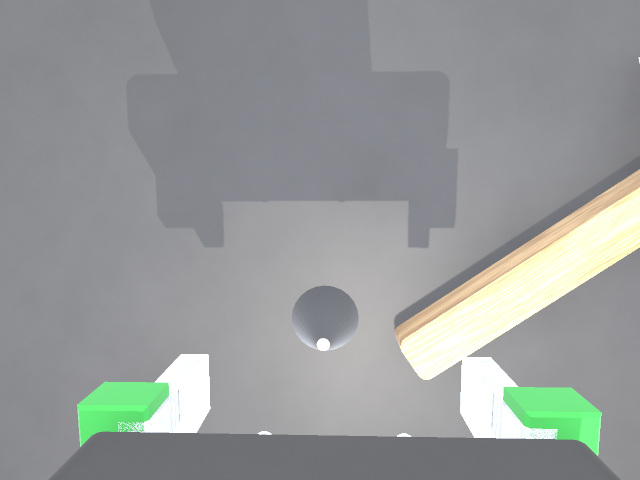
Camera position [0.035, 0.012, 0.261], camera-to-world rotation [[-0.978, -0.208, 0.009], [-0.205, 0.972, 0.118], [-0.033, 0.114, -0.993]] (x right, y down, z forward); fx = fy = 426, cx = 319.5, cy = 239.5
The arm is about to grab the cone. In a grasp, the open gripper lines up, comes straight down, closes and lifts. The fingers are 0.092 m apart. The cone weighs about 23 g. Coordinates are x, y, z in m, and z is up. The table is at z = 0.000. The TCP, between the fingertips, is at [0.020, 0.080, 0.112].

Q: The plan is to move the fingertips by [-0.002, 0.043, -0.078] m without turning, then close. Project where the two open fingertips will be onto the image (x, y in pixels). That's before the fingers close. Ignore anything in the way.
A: [240, 391] and [404, 394]

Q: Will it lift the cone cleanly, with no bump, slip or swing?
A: No
